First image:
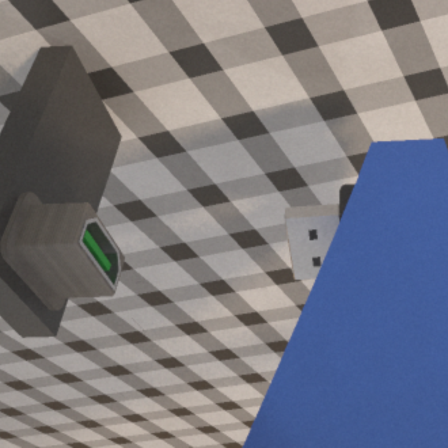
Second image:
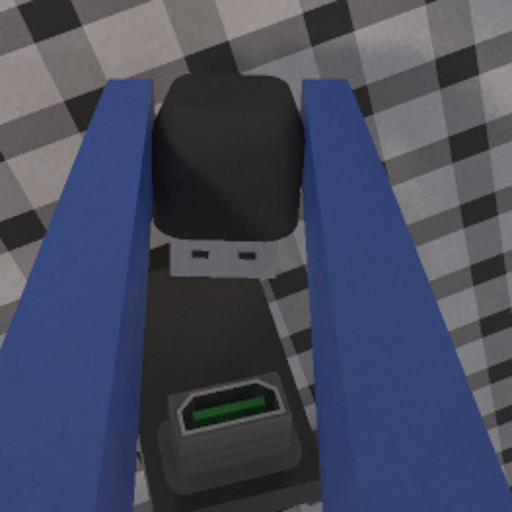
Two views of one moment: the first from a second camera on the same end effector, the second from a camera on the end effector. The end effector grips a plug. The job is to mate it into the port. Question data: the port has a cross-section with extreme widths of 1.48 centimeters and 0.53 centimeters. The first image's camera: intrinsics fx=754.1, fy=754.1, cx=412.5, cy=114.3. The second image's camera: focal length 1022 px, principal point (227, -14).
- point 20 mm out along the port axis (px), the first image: (218, 247)
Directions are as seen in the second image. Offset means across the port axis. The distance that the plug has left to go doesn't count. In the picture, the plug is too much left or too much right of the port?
Too much left
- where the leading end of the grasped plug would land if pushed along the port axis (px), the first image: (100, 247)
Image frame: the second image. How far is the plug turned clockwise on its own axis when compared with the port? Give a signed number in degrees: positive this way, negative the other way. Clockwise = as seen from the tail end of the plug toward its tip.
14
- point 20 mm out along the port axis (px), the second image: (229, 322)
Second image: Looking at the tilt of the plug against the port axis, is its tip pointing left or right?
left
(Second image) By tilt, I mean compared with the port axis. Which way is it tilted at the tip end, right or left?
left
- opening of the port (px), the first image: (102, 250)
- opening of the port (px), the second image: (229, 404)
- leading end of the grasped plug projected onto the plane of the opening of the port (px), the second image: (222, 405)
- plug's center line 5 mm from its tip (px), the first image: (319, 238)
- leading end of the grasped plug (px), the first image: (289, 240)
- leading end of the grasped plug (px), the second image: (222, 266)
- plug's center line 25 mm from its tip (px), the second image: (229, 117)
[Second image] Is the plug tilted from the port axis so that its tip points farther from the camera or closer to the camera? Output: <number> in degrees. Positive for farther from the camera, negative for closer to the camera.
-5
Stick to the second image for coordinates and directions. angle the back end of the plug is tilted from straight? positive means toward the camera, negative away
-5°
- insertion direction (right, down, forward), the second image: [0.00, 0.82, 0.57]
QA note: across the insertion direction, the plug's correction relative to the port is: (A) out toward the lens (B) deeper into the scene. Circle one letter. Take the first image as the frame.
B
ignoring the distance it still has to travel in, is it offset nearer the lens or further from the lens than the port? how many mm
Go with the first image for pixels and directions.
nearer the lens, 1 mm
